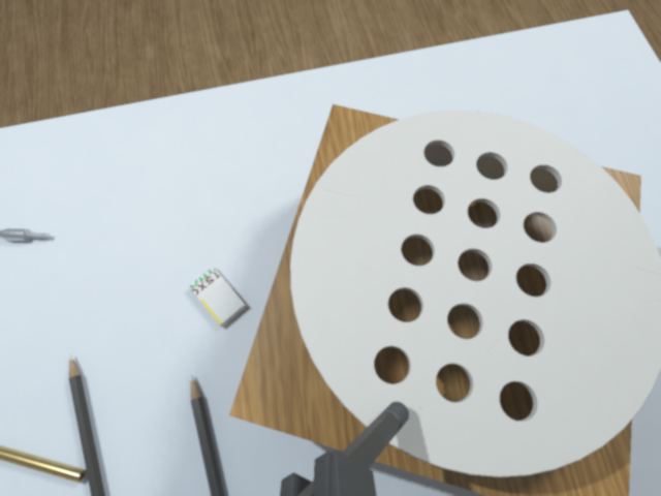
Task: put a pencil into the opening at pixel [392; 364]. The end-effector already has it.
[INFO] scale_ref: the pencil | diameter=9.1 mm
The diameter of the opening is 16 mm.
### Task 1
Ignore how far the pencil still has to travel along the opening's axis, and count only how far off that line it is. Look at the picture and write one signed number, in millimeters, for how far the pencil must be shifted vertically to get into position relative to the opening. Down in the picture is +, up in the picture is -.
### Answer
-19 mm

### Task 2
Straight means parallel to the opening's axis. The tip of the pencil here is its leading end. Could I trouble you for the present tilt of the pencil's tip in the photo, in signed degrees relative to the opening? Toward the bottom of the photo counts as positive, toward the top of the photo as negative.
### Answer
-17°
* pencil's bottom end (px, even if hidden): (399, 411)
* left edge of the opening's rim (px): (373, 364)
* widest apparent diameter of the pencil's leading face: 19 px
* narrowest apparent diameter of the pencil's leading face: 15 px
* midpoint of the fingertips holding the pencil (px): (326, 477)
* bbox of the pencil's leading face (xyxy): [391, 402, 407, 420]
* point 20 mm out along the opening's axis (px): (399, 362)
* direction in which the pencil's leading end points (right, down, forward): [0.49, -0.02, 0.87]

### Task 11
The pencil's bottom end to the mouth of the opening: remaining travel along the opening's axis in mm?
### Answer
Hard to tell when looking along the axis: probably 0 to 7 mm. A side view would help.
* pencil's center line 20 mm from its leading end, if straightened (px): (408, 415)
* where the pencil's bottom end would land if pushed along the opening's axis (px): (397, 411)
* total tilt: 34°
